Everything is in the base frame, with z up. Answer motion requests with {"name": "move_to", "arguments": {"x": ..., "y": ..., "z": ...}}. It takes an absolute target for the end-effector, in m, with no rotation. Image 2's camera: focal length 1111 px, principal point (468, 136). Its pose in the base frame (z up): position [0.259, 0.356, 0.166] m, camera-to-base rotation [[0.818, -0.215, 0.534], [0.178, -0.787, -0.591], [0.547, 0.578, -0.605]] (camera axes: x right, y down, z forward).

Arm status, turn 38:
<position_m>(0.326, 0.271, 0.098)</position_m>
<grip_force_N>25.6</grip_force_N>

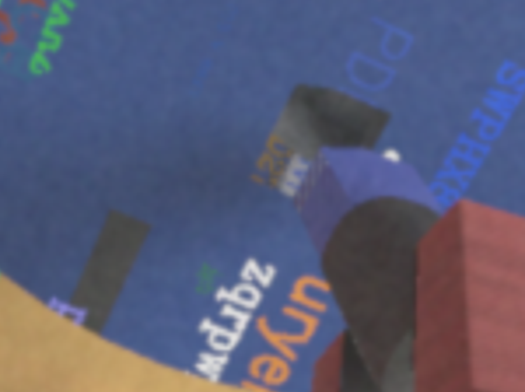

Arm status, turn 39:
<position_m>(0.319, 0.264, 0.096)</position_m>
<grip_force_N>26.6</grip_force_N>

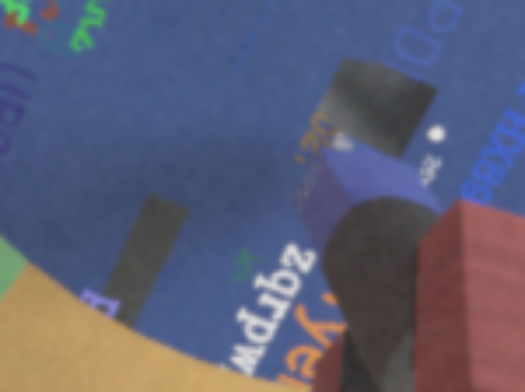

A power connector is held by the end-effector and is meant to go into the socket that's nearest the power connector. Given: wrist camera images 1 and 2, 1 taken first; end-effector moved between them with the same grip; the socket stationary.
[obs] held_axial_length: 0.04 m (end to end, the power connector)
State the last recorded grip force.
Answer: 26.6 N
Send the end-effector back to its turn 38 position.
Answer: {"name": "move_to", "arguments": {"x": 0.326, "y": 0.271, "z": 0.098}}
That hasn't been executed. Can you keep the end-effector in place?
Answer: {"name": "move_to", "arguments": {"x": 0.319, "y": 0.264, "z": 0.096}}
